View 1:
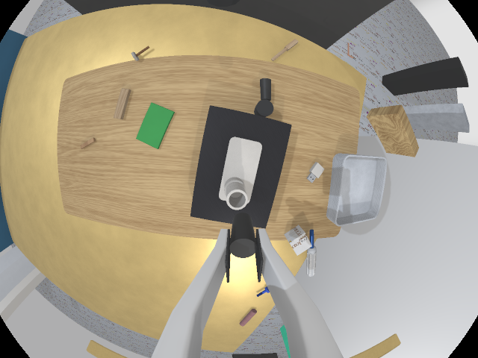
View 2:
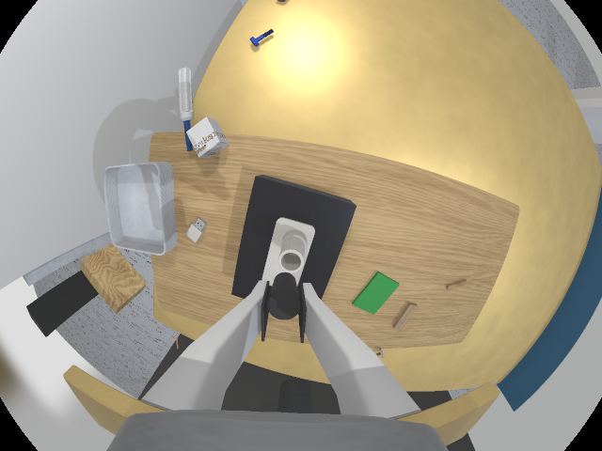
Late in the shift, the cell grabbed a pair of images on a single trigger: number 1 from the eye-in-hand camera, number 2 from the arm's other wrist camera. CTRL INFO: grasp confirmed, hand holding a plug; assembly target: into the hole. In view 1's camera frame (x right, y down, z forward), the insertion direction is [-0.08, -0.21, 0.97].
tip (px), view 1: (242, 220)
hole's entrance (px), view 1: (237, 200)
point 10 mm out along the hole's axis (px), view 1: (238, 203)
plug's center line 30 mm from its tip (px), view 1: (243, 247)
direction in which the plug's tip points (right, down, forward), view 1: [0.00, -0.34, 0.94]
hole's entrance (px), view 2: (290, 261)
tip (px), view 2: (284, 282)
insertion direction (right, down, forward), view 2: [0.04, -0.27, 0.96]
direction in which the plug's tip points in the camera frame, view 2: [-0.05, -0.14, 0.99]
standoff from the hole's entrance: 38.5 mm
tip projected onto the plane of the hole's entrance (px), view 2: (289, 257)
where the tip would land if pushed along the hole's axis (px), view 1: (238, 203)

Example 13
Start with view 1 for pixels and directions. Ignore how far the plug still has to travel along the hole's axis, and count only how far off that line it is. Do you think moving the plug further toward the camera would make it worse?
No

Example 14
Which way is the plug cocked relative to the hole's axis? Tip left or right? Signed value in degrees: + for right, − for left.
6.0

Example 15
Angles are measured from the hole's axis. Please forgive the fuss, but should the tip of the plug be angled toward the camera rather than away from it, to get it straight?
No

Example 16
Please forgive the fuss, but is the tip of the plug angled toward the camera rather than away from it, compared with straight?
Yes
